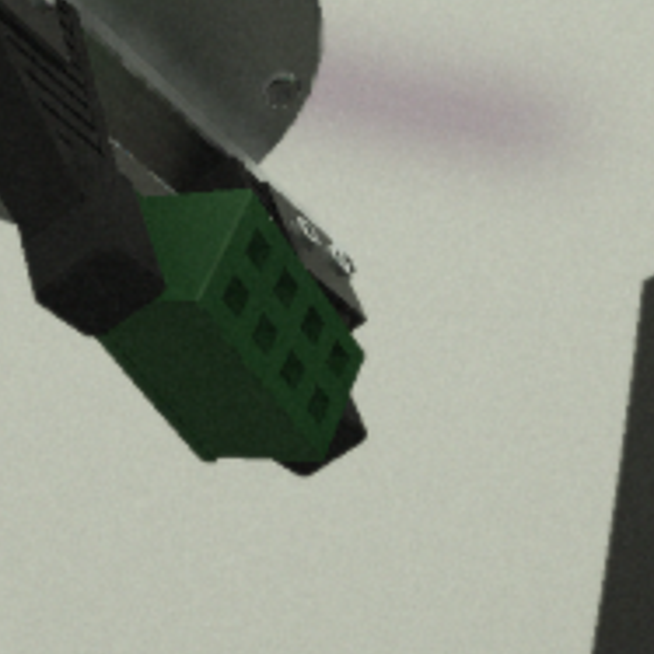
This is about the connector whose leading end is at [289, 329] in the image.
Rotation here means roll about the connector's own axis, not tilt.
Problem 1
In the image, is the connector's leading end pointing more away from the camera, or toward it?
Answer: Toward

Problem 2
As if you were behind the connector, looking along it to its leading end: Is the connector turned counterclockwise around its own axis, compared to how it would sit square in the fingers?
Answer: Yes

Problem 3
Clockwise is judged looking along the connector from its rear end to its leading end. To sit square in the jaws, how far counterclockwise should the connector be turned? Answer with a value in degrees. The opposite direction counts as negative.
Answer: -14
